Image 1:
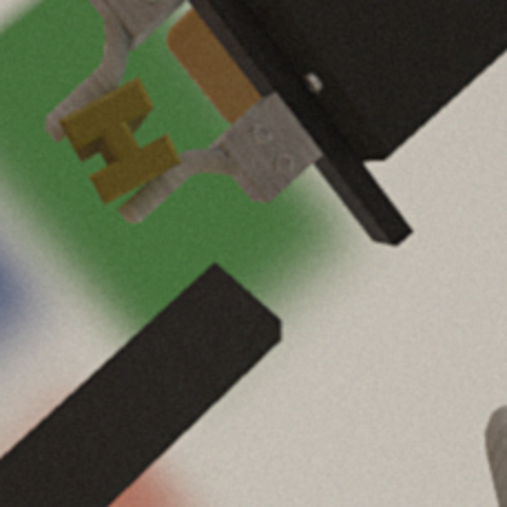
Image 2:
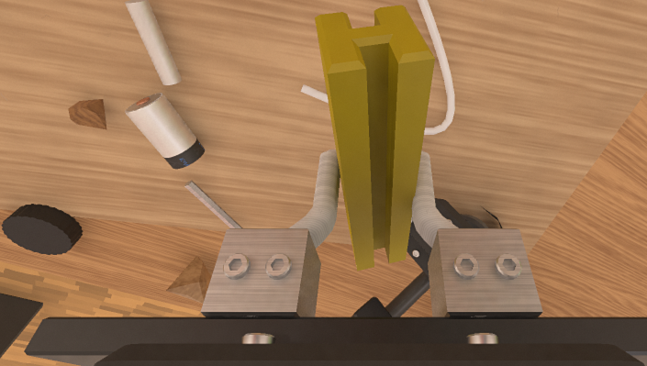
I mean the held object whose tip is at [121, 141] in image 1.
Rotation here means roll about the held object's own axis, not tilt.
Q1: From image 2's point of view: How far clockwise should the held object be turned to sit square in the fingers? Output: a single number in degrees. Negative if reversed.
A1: +14
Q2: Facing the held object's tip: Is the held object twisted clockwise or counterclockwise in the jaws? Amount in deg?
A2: clockwise, 14°
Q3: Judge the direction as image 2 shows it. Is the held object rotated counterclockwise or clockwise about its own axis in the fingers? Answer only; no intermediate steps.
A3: counterclockwise
